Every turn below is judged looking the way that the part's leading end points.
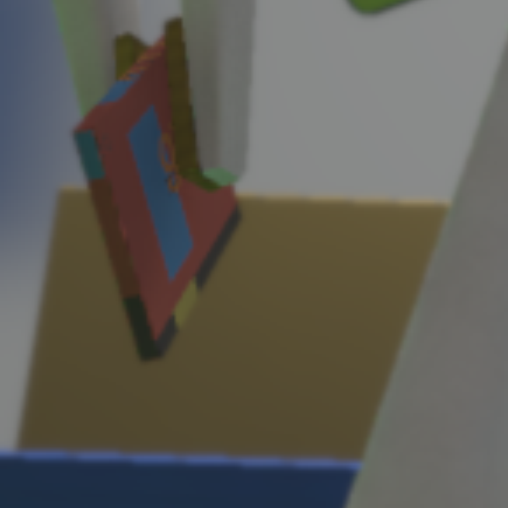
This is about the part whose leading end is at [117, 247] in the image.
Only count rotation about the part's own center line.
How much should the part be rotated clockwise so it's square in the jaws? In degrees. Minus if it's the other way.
+8.4
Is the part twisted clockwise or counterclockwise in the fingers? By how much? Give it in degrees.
counterclockwise, 8.4°
